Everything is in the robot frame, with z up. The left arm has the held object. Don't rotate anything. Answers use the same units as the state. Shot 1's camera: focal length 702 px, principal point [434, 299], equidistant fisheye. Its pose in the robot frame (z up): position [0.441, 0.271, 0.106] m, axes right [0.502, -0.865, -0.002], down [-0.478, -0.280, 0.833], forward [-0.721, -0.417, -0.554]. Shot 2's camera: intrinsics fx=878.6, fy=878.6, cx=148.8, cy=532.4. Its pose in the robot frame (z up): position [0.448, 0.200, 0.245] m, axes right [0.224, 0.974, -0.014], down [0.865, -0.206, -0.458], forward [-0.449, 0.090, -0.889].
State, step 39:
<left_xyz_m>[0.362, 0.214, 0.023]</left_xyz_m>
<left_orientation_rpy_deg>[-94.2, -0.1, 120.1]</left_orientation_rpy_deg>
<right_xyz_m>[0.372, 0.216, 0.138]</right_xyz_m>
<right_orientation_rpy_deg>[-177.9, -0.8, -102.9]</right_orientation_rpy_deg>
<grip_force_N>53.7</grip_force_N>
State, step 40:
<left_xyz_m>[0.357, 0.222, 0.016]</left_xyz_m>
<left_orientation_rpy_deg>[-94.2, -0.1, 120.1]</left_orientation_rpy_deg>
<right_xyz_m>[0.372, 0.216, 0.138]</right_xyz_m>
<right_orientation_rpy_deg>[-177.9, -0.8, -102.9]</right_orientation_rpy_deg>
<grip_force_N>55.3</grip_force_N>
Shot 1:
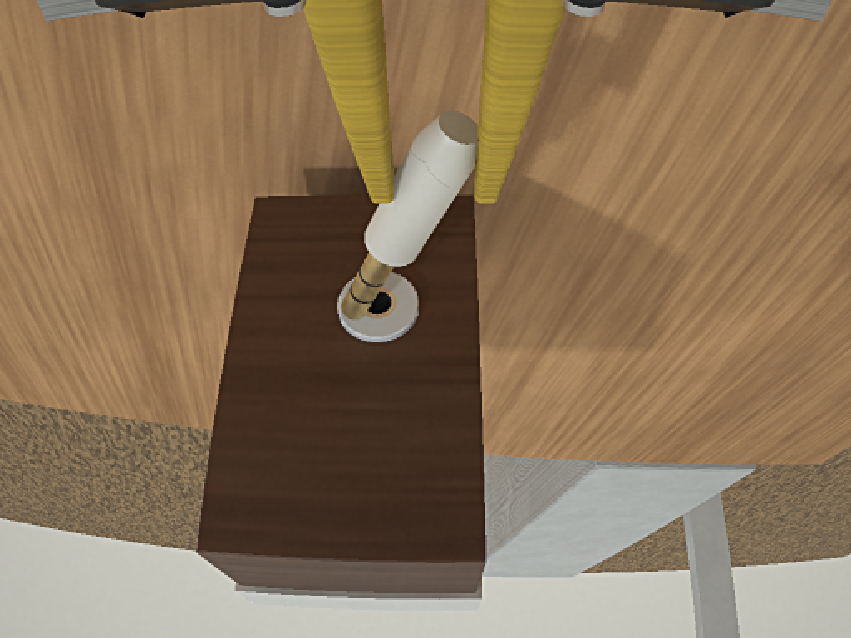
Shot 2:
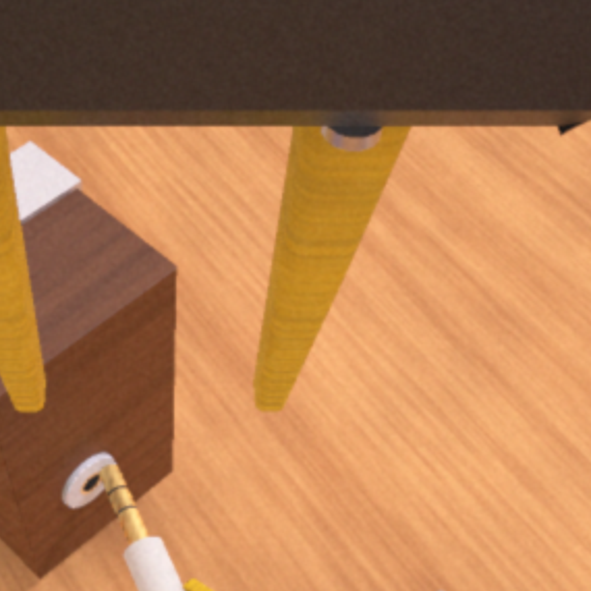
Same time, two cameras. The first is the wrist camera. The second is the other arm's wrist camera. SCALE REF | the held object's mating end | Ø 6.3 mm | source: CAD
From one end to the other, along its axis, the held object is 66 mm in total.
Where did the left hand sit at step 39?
[0.362, 0.214, 0.023]
